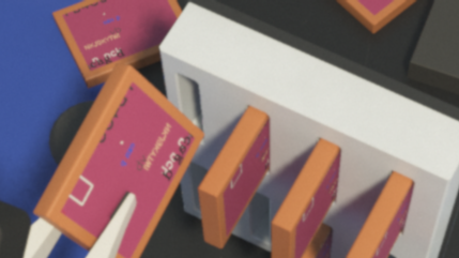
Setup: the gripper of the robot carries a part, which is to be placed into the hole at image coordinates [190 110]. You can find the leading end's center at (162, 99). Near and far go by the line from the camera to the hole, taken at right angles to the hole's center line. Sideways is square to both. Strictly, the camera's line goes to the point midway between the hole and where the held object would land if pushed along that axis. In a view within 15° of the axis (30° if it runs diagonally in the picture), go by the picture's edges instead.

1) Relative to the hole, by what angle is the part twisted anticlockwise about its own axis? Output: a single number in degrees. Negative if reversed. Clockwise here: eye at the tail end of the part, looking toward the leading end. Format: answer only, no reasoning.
31
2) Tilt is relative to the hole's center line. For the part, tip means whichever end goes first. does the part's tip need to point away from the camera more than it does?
yes
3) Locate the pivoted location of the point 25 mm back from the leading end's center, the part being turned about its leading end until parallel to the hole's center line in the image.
(134, 142)
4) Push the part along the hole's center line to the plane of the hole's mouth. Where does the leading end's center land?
(192, 53)
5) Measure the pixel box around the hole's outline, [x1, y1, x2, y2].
[176, 73, 204, 144]
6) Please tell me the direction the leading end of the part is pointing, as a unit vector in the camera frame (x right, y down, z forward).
[0.44, -0.88, 0.19]
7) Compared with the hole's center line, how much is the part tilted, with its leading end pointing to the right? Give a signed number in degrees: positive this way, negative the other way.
-4
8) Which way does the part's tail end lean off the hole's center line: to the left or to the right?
right
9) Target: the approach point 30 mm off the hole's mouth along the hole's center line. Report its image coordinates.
(160, 157)
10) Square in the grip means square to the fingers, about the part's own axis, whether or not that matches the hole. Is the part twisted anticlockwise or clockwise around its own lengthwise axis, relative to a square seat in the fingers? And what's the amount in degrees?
31 degrees anticlockwise
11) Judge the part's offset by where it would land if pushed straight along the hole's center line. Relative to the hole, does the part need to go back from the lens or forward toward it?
Back from the lens, 50 mm.
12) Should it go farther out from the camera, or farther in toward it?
Farther out from the camera, 50 mm.
